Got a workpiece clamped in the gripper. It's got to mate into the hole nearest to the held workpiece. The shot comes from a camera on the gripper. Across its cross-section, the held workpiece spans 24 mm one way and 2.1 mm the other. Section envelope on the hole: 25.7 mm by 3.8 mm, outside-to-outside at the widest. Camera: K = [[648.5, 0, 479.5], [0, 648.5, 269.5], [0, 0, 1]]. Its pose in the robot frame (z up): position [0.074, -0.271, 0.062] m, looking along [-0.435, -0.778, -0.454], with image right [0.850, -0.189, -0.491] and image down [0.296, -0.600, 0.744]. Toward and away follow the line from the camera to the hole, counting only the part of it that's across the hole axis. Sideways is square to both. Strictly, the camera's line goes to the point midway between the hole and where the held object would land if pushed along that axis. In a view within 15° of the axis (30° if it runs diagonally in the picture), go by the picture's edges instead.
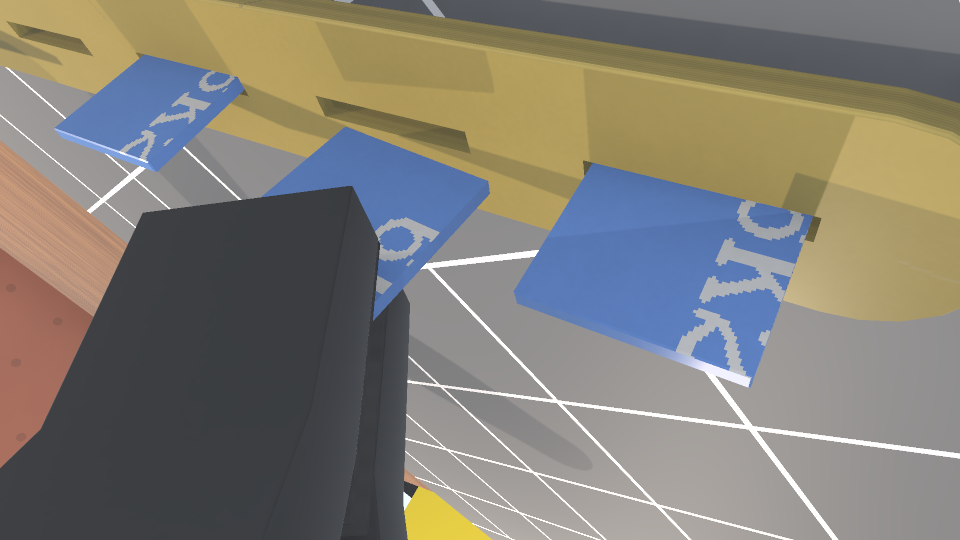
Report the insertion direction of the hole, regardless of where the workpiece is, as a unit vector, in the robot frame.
[0.00, 0.00, -1.00]
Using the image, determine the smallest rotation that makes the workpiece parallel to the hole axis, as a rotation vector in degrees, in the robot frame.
[5, 4, 0]
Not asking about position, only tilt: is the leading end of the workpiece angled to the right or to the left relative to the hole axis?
right
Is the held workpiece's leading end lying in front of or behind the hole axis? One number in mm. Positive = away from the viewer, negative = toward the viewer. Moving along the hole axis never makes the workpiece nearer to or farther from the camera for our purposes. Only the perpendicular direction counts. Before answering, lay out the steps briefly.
Leading end at [414, 157], hole at [389, 123]
Gap along the axis ≈ 4.2 mm
Pushed straight in, it lands at [431, 136]
Its miss has a component of 18.0 px toward the viewer
Scale that way ≈ 4.04 px/mm
Offset = 18.0 / 4.04 = 4.5 mm
Answer: -4.5
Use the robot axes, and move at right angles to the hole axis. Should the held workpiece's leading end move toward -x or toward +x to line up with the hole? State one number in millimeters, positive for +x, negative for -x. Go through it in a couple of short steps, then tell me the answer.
Move to the right ≈ -5.4 mm, along [0.73, -0.69, 0.00]
Move away from the viewer ≈ 4.5 mm, along [-0.69, -0.73, 0.00]
x: -5.4 × 0.73 + 4.5 × -0.69 = -7.0 mm
Answer: -7.0
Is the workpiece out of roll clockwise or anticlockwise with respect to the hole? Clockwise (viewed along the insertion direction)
clockwise
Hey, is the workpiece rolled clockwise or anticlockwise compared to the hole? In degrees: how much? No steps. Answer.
2° clockwise
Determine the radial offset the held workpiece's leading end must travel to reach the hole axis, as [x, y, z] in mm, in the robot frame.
[-7.0, 0.5, 0.0]
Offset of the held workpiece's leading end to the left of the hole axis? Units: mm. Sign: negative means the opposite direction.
-5.4
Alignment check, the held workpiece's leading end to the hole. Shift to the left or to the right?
left
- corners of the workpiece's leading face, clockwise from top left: [346, 125], [489, 180], [490, 192], [350, 137]
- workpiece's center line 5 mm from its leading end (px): [390, 180]
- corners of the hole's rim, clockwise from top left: [315, 95], [464, 131], [470, 153], [325, 116]
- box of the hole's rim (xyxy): [315, 95, 470, 153]
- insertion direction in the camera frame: [0.49, -0.74, 0.45]
